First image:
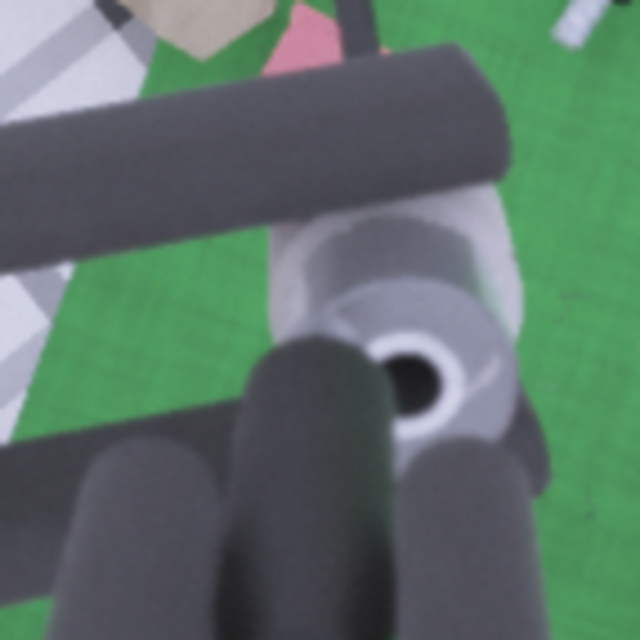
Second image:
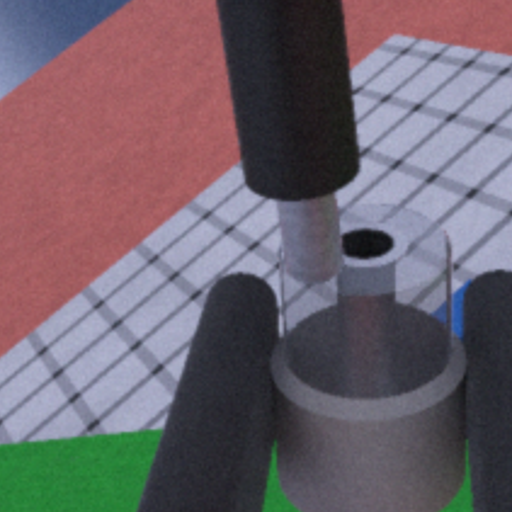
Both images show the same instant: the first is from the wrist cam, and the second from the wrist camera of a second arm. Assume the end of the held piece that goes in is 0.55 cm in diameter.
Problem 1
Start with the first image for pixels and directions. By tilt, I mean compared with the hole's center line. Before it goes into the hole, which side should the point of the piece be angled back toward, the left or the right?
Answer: It should be angled back toward the left.
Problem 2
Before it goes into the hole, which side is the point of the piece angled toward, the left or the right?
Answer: It's angled toward the right.
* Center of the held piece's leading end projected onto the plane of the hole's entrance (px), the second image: (316,275)
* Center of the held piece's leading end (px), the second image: (316,272)
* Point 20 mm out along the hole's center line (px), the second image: (358,54)
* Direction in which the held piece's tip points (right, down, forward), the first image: [0.00, -0.27, 0.96]
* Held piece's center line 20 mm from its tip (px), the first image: (314,462)
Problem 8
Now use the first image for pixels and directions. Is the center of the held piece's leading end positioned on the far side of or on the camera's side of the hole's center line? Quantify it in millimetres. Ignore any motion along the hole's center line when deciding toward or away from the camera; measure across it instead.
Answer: 4 mm to the camera's side
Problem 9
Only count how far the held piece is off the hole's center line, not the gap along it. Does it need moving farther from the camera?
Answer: Yes.
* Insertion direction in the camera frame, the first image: [-0.04, -0.33, 0.94]
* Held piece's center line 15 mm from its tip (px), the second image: (297,131)
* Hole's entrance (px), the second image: (364,243)
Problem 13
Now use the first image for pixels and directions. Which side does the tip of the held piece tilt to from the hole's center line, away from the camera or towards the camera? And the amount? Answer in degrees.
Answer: 4 degrees away
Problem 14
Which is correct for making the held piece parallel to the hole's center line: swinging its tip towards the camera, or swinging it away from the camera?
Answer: Towards
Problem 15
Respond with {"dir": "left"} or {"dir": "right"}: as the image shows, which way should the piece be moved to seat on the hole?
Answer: {"dir": "right"}
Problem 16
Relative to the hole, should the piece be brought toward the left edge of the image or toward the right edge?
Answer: It should be brought toward the right edge.
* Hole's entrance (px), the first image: (405,385)
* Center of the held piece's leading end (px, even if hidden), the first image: (321,344)
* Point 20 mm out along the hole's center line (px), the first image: (422,524)
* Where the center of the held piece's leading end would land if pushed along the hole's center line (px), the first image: (321,342)
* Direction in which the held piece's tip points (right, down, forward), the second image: [0.09, 0.90, 0.43]
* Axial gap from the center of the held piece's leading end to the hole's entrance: 0 mm
